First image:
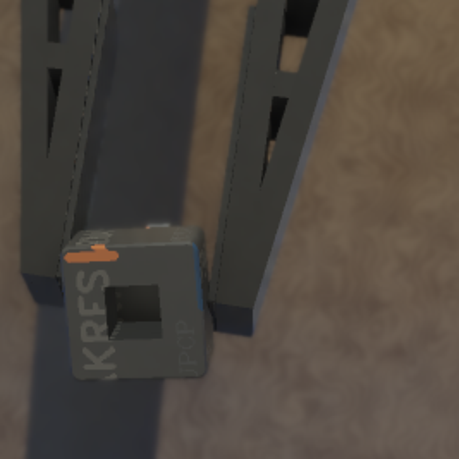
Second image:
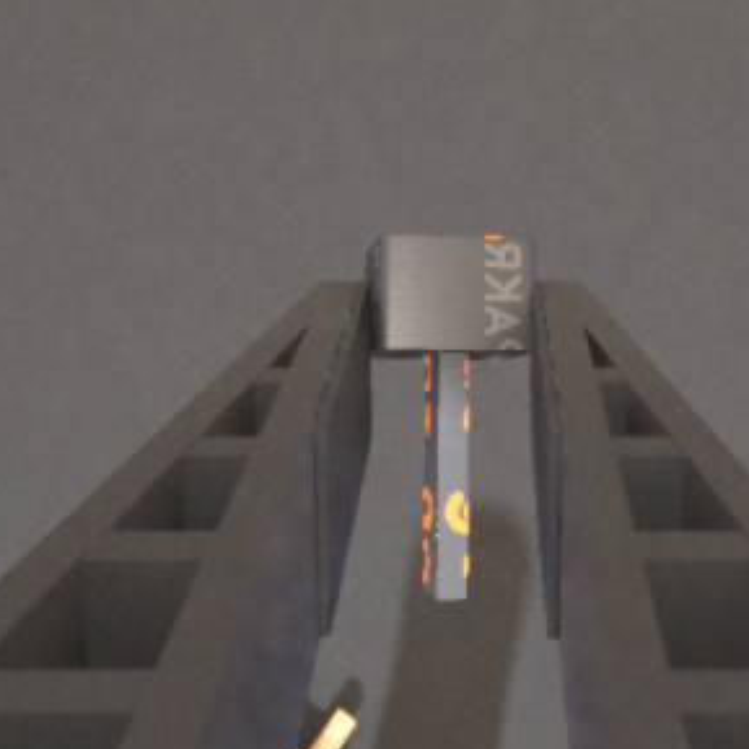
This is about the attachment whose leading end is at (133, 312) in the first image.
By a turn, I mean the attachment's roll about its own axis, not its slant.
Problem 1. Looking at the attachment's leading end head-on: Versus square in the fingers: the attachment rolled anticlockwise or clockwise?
Anticlockwise
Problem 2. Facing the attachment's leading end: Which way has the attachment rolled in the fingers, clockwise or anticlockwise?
Anticlockwise
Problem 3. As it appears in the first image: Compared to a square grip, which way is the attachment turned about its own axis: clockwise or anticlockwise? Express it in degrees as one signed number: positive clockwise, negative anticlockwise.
-11
